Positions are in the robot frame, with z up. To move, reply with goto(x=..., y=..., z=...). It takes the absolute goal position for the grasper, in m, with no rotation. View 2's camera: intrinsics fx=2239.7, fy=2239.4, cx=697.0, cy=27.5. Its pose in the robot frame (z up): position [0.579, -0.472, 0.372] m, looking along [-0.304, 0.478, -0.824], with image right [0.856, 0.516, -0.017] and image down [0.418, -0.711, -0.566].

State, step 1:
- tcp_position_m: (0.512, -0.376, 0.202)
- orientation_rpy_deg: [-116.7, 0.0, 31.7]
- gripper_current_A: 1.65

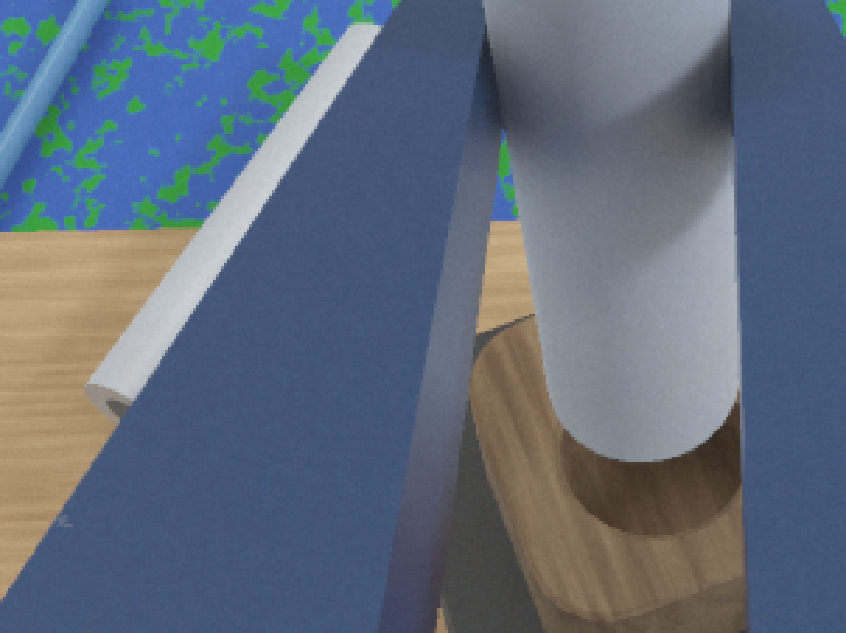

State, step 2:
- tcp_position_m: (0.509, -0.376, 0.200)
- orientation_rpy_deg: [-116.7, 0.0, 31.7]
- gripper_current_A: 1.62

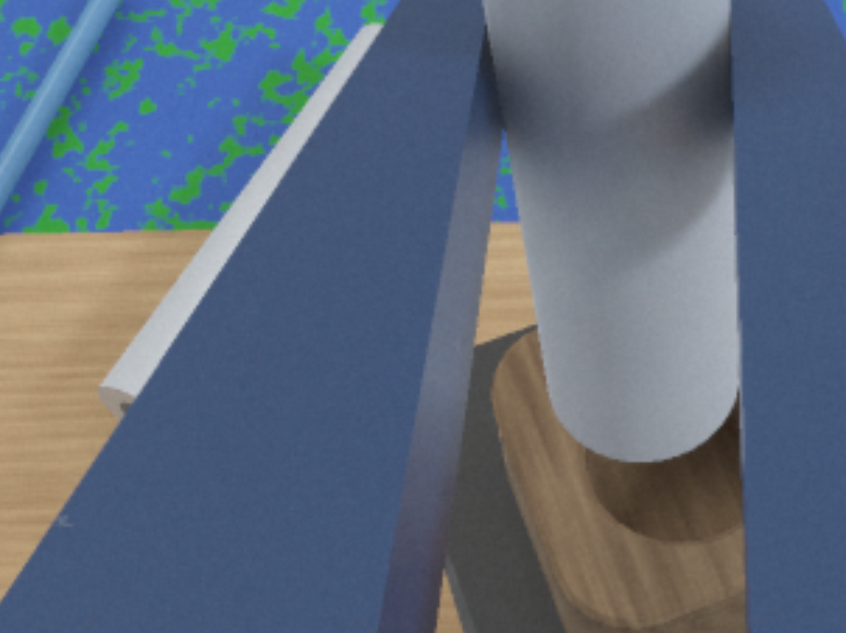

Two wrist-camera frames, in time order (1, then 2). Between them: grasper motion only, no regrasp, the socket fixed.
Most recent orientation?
[-116.7, 0.0, 31.7]
